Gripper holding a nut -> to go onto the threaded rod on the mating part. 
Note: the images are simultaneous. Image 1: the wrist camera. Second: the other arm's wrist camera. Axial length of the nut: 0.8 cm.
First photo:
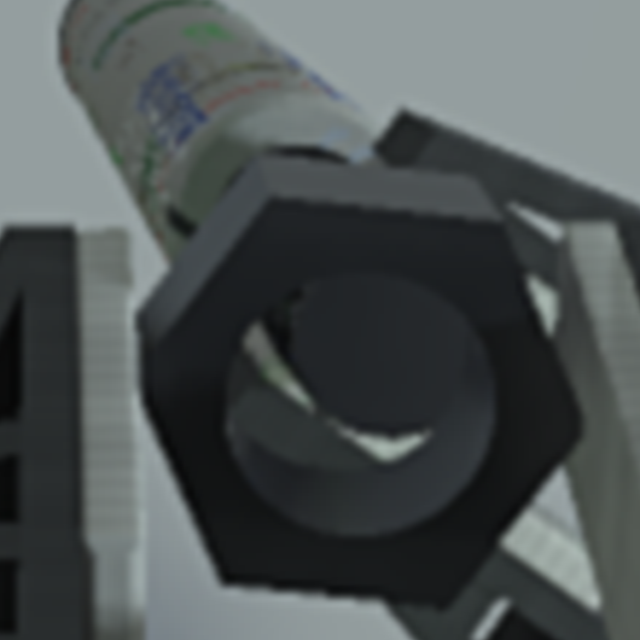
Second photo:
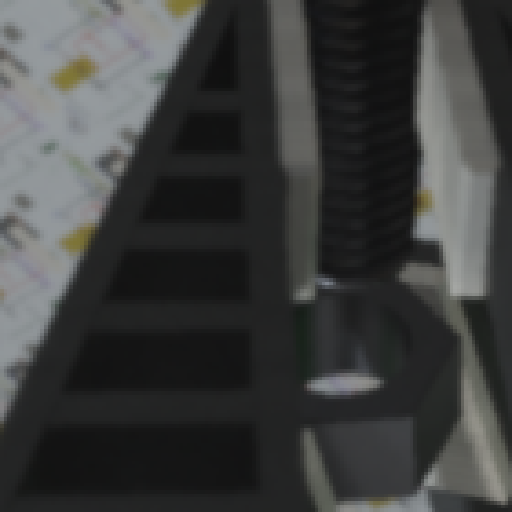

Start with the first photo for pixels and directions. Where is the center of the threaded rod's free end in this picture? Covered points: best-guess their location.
[392, 340]
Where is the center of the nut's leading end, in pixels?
[340, 347]
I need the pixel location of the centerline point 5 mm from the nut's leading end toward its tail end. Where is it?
[352, 380]
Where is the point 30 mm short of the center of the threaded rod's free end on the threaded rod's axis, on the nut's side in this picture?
[530, 504]
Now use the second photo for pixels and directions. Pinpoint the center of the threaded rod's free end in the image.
[346, 245]
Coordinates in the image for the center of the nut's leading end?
[341, 342]
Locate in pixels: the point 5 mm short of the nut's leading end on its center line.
[344, 391]
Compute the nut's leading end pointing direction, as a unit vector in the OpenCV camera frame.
[-0.05, -0.88, -0.47]
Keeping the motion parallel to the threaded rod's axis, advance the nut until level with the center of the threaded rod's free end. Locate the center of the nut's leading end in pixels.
[349, 199]
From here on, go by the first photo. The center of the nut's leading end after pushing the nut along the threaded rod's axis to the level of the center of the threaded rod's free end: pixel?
[295, 287]
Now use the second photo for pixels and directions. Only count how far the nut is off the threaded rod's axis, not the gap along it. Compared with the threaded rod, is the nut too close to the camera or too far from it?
Too far
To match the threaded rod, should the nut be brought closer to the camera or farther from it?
Closer
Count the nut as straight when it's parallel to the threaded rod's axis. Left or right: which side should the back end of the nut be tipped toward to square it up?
Left
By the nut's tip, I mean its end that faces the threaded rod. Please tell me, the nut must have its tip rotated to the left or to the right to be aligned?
To the right.
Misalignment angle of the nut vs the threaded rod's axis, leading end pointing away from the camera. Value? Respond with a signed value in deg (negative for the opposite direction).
-1.2
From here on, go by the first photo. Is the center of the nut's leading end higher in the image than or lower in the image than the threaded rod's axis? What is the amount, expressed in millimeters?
3 mm higher
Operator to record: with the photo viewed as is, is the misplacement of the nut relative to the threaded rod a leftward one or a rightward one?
Leftward
